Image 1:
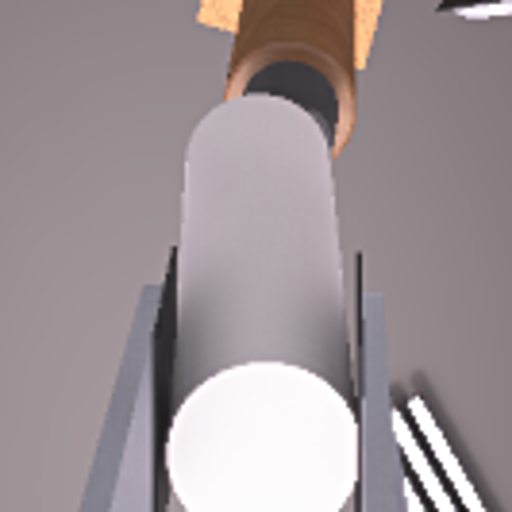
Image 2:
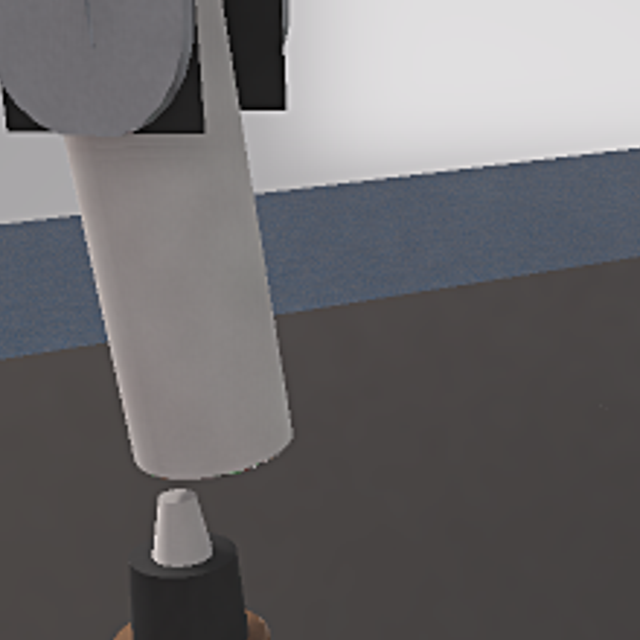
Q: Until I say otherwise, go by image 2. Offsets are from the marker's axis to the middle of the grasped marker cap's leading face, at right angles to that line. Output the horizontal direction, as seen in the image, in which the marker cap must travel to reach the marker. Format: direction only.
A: left
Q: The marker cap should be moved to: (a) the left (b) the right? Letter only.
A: a
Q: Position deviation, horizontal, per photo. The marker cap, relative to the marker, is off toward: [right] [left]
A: Right
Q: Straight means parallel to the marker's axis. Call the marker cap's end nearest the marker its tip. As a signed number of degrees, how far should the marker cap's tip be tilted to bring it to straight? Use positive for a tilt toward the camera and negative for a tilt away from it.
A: +1.5°
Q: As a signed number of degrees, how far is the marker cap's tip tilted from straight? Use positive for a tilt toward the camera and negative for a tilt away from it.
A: -1.5°
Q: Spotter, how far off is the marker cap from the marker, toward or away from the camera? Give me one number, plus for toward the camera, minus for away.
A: -0.9 mm
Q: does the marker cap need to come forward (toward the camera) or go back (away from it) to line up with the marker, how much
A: forward, 0.9 mm
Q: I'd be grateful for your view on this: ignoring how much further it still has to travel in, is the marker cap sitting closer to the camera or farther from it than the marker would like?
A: farther
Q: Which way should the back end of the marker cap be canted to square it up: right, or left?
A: It should be canted right.
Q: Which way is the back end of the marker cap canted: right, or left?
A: It's canted left.
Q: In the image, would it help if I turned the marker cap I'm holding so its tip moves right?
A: No
